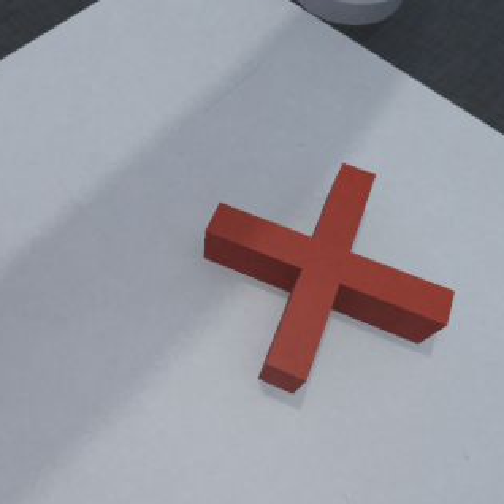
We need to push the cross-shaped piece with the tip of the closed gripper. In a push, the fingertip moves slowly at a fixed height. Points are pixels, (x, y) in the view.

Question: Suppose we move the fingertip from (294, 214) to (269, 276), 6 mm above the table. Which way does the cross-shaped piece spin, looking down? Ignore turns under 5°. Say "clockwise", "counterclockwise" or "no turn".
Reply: counterclockwise

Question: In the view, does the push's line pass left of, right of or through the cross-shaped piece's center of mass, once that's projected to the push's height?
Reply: Left of it

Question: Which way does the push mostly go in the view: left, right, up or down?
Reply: down
